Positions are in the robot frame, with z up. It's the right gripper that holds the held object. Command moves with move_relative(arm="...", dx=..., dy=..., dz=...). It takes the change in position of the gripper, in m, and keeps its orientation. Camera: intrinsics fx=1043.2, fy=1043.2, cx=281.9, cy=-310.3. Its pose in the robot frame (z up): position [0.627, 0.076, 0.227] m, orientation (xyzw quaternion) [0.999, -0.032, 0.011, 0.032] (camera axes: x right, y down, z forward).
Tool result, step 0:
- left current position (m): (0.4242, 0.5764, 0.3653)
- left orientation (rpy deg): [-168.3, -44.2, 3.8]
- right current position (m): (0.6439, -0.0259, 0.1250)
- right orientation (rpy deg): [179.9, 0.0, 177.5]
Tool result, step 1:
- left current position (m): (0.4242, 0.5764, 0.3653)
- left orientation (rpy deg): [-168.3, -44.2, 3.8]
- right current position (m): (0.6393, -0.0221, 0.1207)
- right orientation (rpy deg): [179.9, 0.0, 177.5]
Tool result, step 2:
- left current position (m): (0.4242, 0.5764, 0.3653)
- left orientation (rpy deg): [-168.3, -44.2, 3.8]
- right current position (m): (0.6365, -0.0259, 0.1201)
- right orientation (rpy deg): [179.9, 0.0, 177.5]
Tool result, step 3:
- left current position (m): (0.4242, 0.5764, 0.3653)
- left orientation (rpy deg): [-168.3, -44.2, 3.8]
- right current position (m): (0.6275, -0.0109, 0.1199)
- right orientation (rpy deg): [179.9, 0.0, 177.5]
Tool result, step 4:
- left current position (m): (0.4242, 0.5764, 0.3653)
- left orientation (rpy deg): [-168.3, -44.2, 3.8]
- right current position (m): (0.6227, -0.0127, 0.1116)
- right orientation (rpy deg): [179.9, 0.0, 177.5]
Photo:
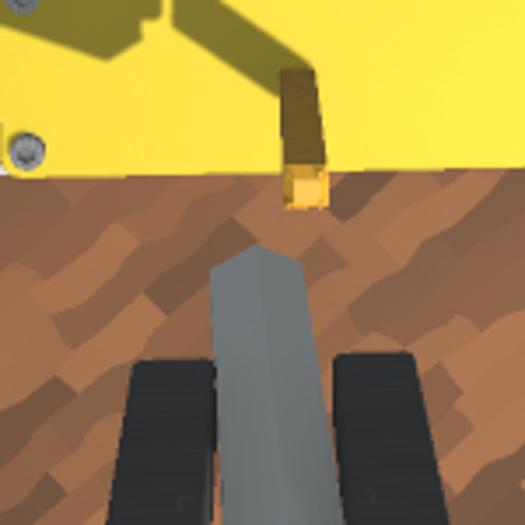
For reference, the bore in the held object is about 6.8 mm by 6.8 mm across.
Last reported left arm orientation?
[-168.3, -44.2, 3.8]
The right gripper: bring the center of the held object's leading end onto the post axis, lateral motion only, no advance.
move_relative(arm="right", dx=0.0075, dy=0.0059, dz=0.0000)
